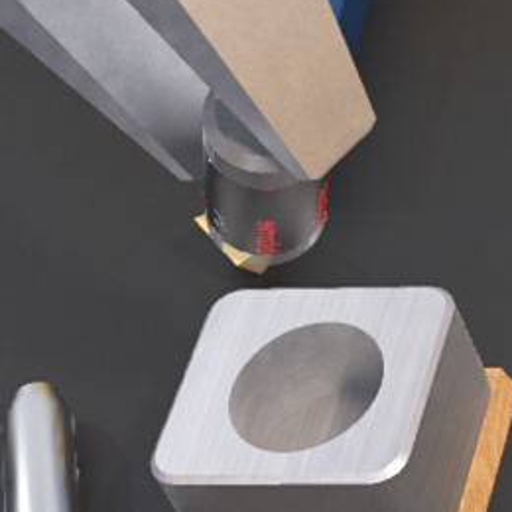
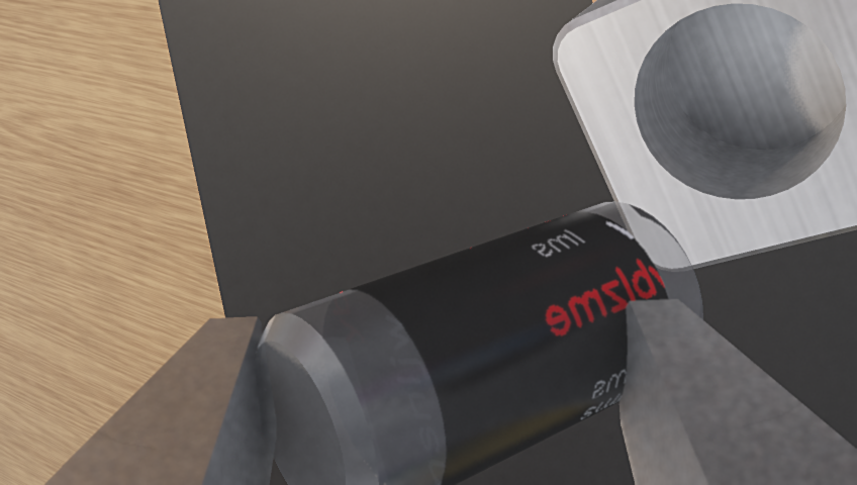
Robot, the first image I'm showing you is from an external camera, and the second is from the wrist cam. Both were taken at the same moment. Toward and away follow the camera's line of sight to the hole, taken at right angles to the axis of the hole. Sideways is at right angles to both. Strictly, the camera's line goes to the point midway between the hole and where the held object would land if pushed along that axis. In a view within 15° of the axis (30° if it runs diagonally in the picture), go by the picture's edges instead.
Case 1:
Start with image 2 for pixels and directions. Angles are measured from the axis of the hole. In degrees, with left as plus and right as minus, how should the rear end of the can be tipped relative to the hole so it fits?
-26°
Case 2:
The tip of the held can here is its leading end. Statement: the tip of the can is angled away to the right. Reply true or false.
true
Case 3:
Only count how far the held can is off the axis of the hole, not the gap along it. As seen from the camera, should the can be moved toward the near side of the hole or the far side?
near
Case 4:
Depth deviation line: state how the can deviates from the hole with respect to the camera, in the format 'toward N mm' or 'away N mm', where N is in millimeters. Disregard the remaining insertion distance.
away 8 mm
